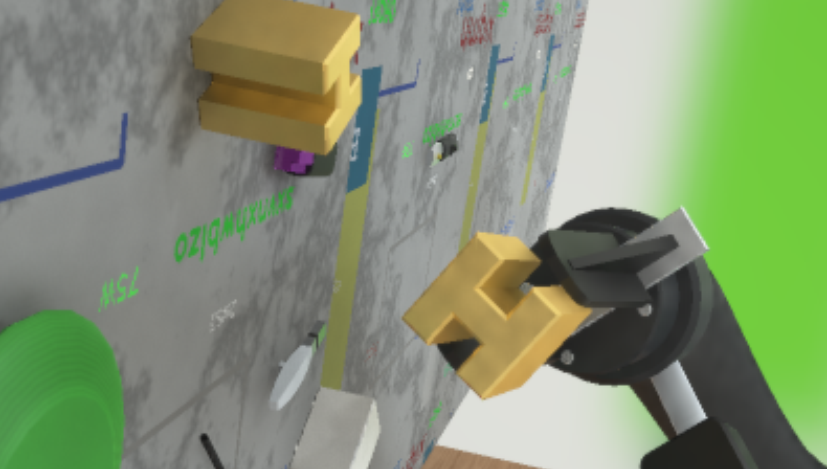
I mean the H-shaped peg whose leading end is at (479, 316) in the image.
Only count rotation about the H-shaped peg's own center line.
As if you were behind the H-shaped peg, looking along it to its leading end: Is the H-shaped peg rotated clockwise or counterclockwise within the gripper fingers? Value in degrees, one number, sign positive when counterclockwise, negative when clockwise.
-15

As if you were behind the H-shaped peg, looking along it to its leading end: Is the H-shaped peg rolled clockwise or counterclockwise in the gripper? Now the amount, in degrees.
Clockwise, 15°

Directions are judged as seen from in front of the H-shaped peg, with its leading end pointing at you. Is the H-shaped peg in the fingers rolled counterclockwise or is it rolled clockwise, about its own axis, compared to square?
Counterclockwise
